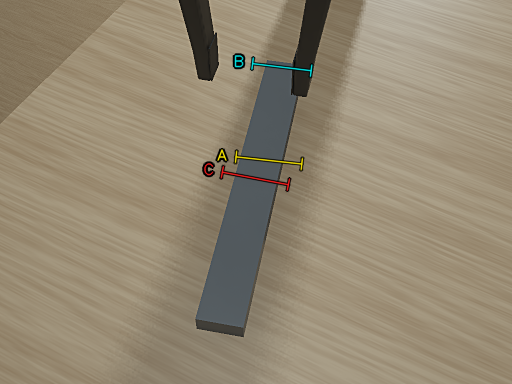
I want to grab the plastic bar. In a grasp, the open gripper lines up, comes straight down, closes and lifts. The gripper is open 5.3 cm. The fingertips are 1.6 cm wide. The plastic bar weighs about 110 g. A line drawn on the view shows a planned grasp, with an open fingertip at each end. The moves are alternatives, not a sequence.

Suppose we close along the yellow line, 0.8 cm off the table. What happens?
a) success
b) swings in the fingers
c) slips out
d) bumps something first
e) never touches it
a

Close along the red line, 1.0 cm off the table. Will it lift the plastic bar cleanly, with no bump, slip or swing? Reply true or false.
true
